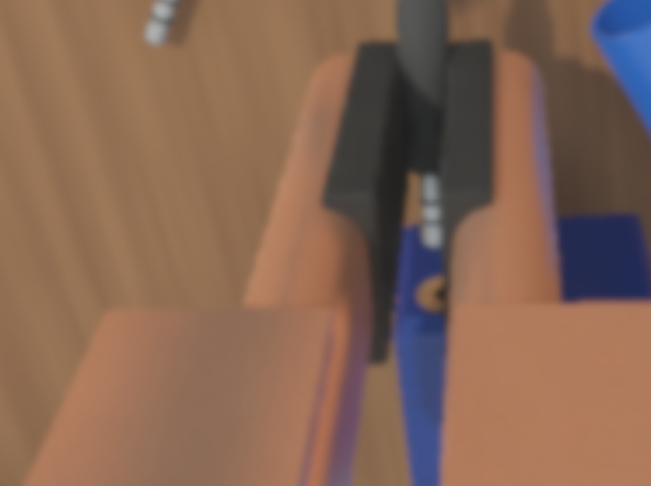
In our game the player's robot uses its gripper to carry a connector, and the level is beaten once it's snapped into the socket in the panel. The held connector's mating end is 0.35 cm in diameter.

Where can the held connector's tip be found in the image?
[434, 242]
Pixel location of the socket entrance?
[446, 293]
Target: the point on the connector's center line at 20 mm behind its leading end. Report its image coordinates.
[428, 128]
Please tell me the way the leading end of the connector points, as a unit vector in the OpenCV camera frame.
[0.02, 0.87, 0.49]
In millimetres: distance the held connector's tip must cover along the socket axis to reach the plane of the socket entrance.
10 mm
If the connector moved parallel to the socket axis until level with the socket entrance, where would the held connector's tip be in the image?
[438, 294]
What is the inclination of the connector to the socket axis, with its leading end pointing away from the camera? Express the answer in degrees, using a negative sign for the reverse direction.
0.3
